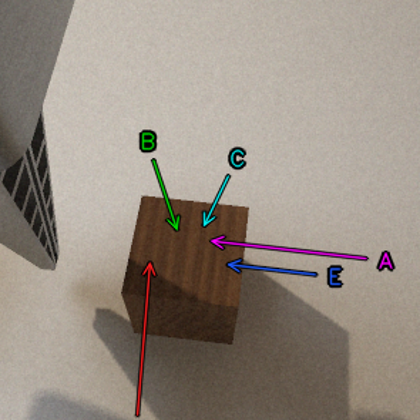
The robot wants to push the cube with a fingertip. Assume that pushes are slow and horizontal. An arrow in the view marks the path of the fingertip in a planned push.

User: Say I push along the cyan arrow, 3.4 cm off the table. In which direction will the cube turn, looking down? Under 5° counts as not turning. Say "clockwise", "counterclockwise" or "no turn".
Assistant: no turn
